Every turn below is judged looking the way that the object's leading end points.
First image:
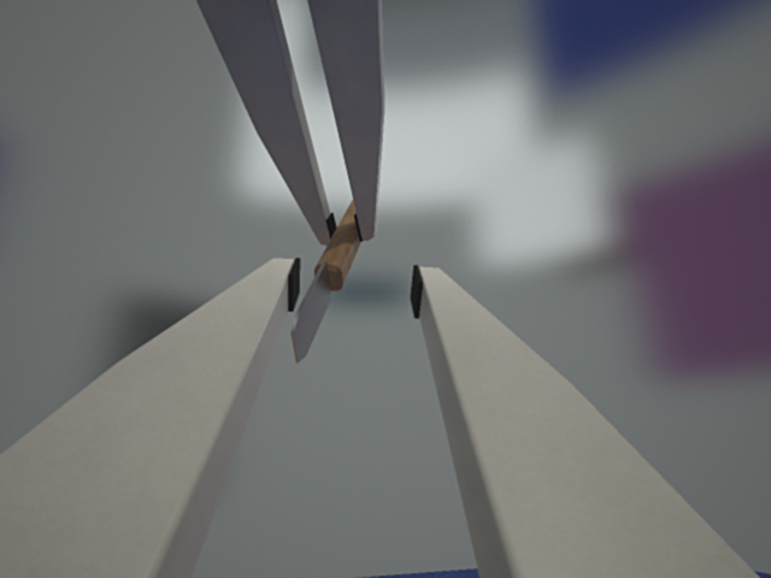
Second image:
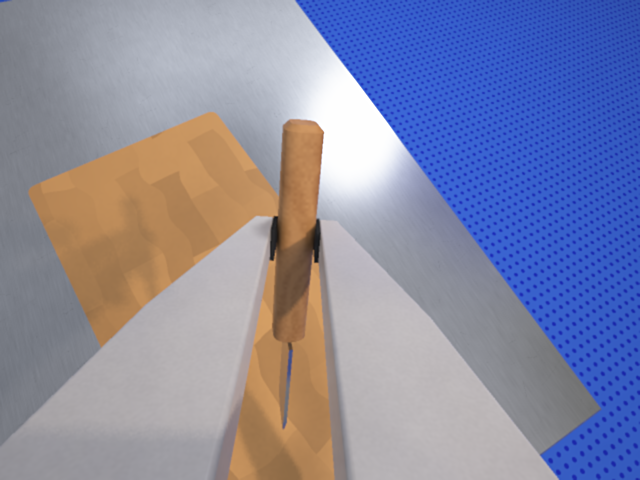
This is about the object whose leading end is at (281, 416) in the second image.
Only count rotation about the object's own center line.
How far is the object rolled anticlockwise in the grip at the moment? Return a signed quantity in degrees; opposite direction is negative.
+9
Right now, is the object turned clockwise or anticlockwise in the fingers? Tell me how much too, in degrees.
anticlockwise, 9°
